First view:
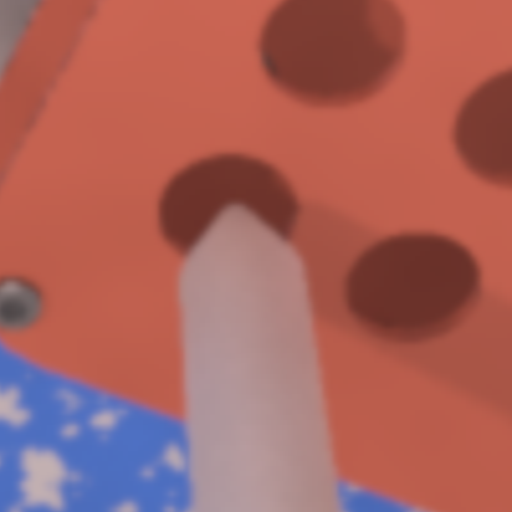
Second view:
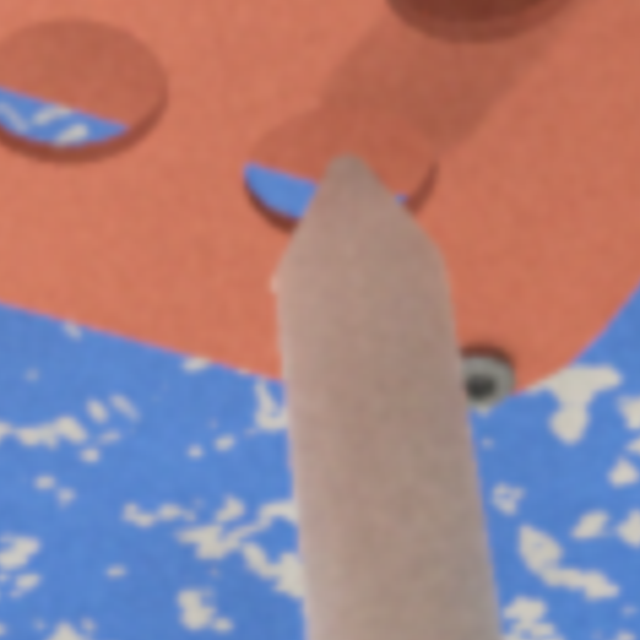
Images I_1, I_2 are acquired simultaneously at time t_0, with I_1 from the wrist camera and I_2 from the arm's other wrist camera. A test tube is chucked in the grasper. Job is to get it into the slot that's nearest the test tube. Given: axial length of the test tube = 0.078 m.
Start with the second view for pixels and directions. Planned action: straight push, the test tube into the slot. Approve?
Yes. It's lined up and straight, so guide it straight in.
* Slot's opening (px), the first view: (227, 213)
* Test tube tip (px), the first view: (235, 217)
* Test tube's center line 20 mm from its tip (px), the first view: (252, 377)
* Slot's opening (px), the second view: (341, 175)
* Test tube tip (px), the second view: (346, 169)
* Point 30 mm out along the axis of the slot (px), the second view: (395, 596)
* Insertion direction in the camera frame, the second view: [-0.01, -0.65, 0.76]
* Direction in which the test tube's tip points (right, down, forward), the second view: [0.00, -0.65, 0.76]
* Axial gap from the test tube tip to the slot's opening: 0.2 mm
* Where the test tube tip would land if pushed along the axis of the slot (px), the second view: (346, 168)
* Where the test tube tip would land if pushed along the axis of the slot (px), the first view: (235, 216)
